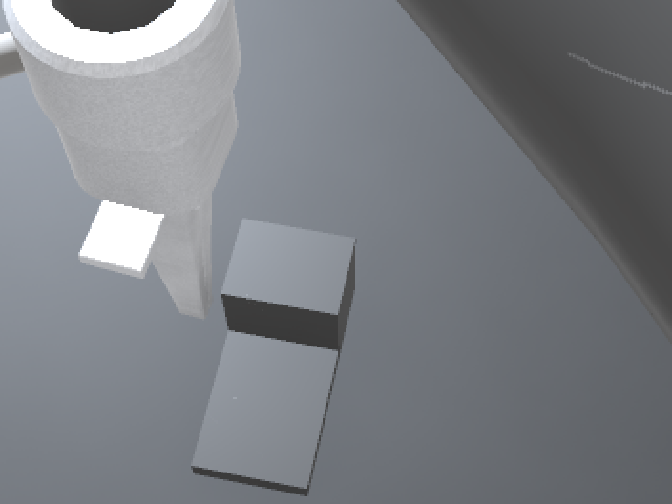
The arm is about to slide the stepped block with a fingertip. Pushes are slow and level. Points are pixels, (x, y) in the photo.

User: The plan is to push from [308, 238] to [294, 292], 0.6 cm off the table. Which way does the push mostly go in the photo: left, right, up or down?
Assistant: down

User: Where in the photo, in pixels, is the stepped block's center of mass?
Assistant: [284, 323]

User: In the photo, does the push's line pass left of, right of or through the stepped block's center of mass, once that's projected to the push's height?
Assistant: Through it

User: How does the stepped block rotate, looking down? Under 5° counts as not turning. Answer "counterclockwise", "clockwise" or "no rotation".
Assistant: no rotation
